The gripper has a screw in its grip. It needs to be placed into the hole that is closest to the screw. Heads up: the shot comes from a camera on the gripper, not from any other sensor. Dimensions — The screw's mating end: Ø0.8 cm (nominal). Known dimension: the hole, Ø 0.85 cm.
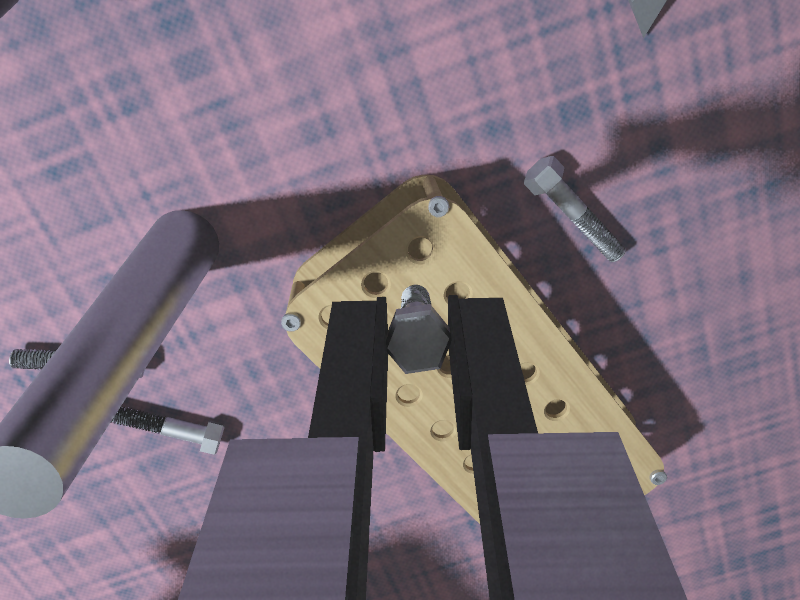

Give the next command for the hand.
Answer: Swing the screw's tail end 14.7 deg away from the viewer, pivoting on its tip. Shift the screw 5 mm to the right and 3 mm away from the viewer. Then push it straight in.
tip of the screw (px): (415,298)
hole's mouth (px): (420,250)
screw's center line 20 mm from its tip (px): (416,313)
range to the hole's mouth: 21.8 cm
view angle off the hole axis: 21.3 deg
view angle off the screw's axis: 10.7 deg
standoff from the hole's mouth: 43 mm
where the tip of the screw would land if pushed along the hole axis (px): (405,244)
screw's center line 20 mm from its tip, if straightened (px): (422,332)
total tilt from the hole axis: 14.8 deg
